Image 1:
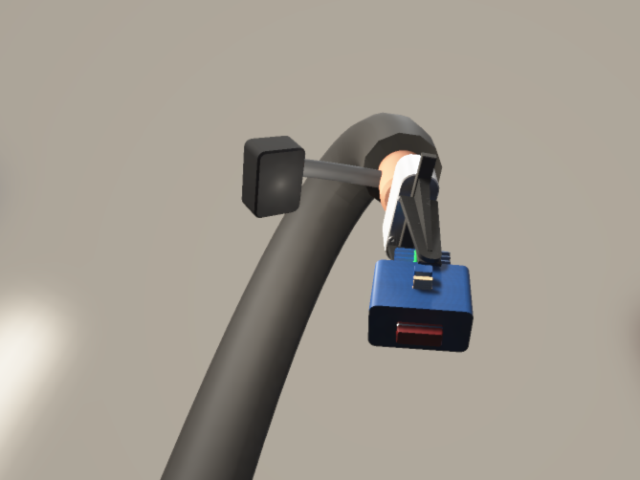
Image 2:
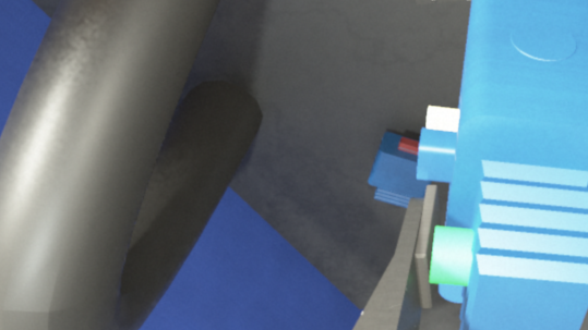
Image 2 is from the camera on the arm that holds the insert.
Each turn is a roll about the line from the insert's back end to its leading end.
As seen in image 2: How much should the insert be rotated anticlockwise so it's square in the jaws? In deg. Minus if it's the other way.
9
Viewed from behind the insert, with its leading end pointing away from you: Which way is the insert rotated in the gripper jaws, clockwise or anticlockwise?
Clockwise
